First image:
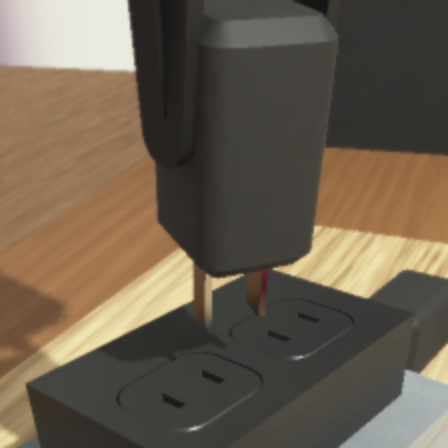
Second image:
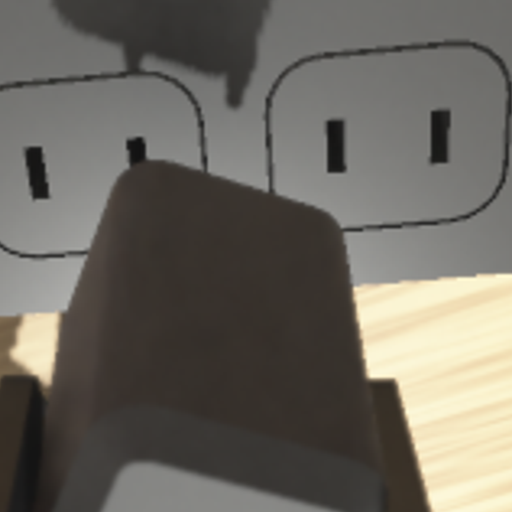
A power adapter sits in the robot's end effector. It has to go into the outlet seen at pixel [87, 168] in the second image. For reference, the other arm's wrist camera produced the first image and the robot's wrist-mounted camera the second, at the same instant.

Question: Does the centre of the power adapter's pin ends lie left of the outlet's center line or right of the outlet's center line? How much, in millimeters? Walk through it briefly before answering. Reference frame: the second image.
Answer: Tip at (196, 199), outlet at (87, 168)
Gap along the axis ≈ 11.8 mm
Pushed straight in, it lands at (194, 157)
Its miss has a component of 106.5 px right
Scale that way ≈ 8.06 px/mm
Offset = 106.5 / 8.06 = 13.2 mm
Answer: right, 13.2 mm
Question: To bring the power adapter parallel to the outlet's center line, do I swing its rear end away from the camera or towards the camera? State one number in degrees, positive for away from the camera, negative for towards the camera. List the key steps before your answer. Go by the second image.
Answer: Tip at (196, 199)
30 mm back along its center line: (196, 365)
If it were straight, that would be at (204, 340)
The difference has a component of 26.4 px away from the camera
At about 8.89 px/mm, that's 26.4 / 8.89 = 3.0 mm
Its rear end leans asin(3.0 / 30) = 6° that way, so its tip points towards the camera
Answer: -6
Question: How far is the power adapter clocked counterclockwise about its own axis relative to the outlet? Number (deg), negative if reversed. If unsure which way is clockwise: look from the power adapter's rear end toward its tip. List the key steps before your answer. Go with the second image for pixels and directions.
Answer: Across its tip, its midline runs from (138, 181) to (254, 217)
Matched to the outlet, that would run from (135, 203) to (258, 194)
So it's rolled about 25° clockwise
Answer: -25
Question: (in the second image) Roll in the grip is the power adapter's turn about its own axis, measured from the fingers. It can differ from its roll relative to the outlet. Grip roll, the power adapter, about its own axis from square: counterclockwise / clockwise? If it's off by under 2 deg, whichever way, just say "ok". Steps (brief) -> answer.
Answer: Across its tip, its midline runs from (138, 181) to (254, 217)
Square in the fingers, that would run from (135, 199) to (258, 199)
So it's rolled about 20° clockwise
Answer: clockwise
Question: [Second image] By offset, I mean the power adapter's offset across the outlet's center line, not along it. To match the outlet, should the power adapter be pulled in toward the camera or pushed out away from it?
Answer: Pushed out
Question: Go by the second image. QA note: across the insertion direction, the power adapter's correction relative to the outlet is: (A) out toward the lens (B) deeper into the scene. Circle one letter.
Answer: B
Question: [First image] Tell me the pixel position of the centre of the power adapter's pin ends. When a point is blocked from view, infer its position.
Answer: (228, 316)
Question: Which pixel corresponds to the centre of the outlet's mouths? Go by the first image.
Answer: (190, 388)
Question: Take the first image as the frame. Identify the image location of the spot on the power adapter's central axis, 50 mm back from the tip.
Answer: (240, 51)
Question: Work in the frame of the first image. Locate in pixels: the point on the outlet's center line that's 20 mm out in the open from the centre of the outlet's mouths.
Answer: (185, 301)
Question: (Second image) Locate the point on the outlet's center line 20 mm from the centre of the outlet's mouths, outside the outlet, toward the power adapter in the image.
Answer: (77, 245)
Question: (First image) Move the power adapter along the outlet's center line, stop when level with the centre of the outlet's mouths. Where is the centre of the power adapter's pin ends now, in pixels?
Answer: (229, 363)
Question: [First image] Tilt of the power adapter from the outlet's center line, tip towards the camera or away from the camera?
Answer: away
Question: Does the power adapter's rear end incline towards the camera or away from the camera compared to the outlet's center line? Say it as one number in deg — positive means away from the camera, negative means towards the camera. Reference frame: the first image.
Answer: -5
